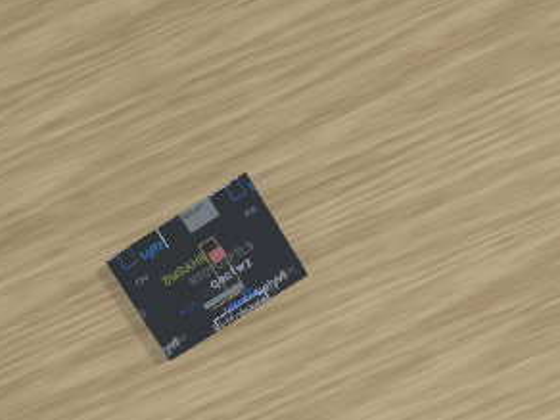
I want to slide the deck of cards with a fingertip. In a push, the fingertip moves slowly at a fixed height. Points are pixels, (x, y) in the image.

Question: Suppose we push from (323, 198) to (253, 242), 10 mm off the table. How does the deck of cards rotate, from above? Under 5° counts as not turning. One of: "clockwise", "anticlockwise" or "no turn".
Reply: no turn
